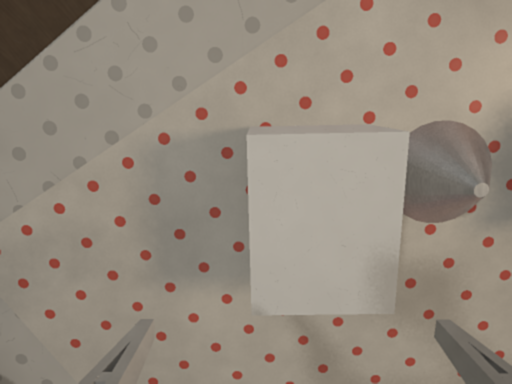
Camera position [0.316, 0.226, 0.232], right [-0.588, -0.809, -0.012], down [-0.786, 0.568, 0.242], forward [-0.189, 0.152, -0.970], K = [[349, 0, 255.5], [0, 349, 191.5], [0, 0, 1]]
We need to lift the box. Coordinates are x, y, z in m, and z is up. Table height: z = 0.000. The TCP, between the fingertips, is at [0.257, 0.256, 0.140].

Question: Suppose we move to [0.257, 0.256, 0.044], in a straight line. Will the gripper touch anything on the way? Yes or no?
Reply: Yes

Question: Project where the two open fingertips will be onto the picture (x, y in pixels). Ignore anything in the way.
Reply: [204, 222] and [352, 222]
